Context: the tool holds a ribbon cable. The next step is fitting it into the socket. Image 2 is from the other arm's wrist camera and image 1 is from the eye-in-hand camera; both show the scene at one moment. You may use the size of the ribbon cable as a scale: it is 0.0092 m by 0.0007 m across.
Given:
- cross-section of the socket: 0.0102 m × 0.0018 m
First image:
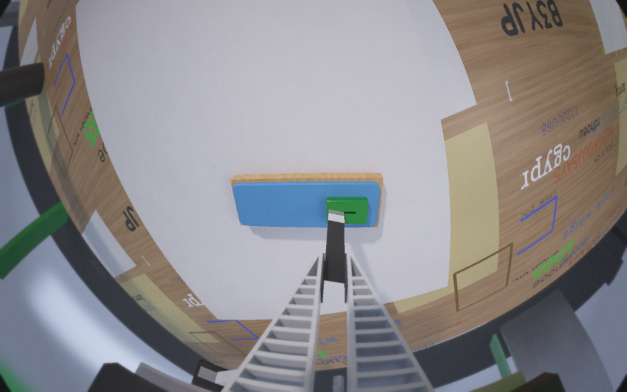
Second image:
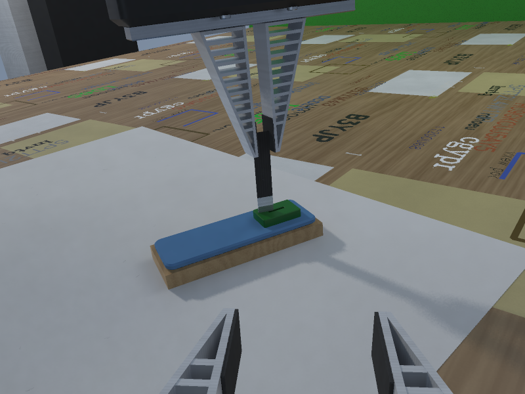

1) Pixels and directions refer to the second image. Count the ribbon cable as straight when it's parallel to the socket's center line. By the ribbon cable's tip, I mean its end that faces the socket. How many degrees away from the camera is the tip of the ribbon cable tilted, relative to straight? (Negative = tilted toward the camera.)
6°
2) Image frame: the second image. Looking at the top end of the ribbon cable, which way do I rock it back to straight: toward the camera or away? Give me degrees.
Away from the camera, 6°
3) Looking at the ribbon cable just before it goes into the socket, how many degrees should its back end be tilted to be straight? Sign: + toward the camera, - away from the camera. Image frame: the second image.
-6°
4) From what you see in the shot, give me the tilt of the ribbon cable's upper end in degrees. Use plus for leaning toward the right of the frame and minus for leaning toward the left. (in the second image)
2°
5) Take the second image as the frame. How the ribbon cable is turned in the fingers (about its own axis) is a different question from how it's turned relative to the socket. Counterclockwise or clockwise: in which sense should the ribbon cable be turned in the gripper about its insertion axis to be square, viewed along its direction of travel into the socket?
Counterclockwise
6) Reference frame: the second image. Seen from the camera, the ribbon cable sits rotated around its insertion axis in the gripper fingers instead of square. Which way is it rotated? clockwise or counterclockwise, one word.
clockwise
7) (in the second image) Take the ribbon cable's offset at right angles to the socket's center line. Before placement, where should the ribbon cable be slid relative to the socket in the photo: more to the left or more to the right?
It should be slid more to the right.
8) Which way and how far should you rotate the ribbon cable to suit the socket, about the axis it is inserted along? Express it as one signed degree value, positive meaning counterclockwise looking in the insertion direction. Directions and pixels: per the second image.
+13°
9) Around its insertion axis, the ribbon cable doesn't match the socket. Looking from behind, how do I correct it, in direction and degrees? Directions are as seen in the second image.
Counter-clockwise by 13°
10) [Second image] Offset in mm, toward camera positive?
1.4 mm
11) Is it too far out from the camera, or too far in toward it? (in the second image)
Too far in toward the camera, 1.4 mm.
